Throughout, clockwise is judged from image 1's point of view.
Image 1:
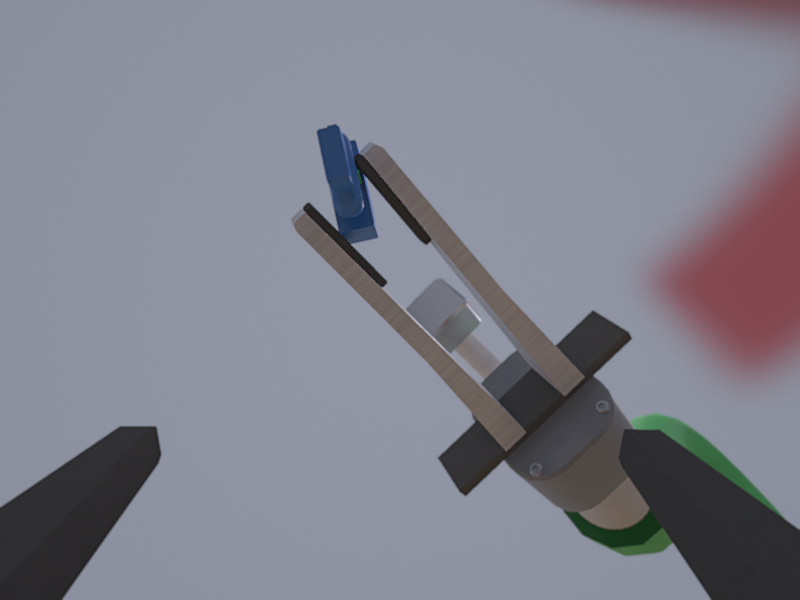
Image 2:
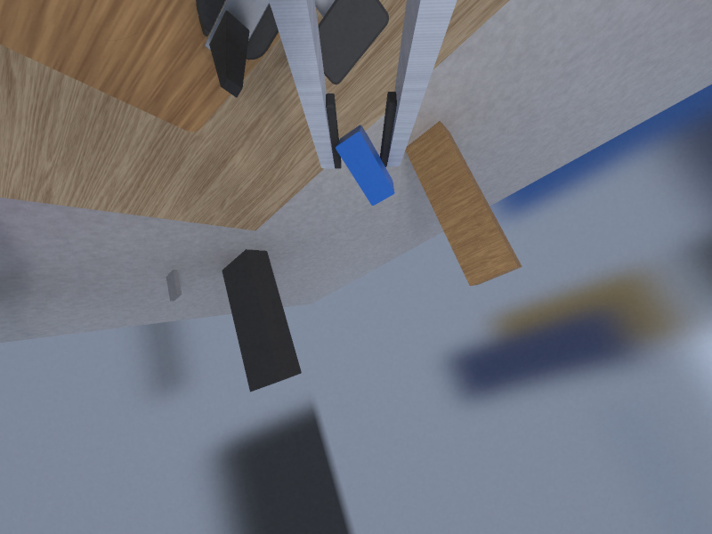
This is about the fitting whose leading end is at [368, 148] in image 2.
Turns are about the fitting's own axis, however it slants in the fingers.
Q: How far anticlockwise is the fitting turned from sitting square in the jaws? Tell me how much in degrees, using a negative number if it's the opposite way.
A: -31
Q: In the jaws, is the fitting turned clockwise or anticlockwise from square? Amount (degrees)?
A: 31° clockwise
